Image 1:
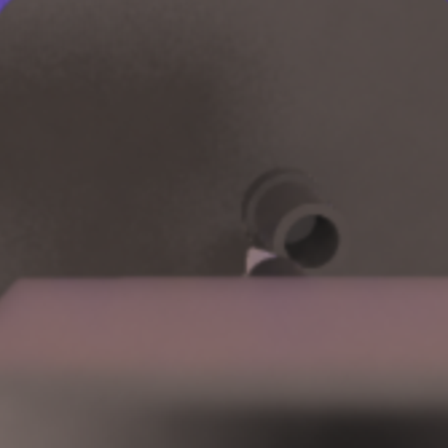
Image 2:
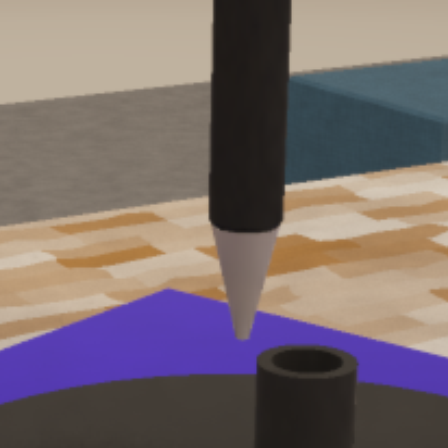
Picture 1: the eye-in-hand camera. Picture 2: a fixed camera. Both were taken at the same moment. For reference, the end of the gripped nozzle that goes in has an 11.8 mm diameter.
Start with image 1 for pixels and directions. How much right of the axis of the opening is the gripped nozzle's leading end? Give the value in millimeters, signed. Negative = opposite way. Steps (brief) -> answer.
Tip at [253, 253], opening at [312, 241]
Gap along the axis ≈ 7.6 mm
Pushed straight in, it lands at [246, 243]
Its miss has a component of 66.2 px left
Scale that way ≈ 4.26 px/mm
Offset = 66.2 / 4.26 = 15.5 mm
Answer: -15.5
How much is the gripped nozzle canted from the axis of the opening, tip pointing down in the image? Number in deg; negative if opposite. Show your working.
Tip at [253, 253]
10 mm back along its center line: [262, 268]
If it were straight, that would be at [262, 268]
The difference has a component of 0.0 px up in the image
At about 4.49 px/mm, that's 0.0 / 4.49 = 0.0 mm
Its tail end leans asin(0.0 / 10) = 0° that way
Answer: 0
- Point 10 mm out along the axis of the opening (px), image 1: [324, 255]
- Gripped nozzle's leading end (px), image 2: [242, 337]
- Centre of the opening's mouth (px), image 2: [307, 360]
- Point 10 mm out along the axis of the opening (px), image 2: [309, 309]
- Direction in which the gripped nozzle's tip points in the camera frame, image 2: [0.00, 0.93, 0.36]
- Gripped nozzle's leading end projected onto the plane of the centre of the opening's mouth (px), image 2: [241, 378]
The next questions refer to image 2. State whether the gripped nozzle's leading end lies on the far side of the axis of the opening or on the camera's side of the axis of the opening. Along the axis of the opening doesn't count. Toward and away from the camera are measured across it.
Camera's side
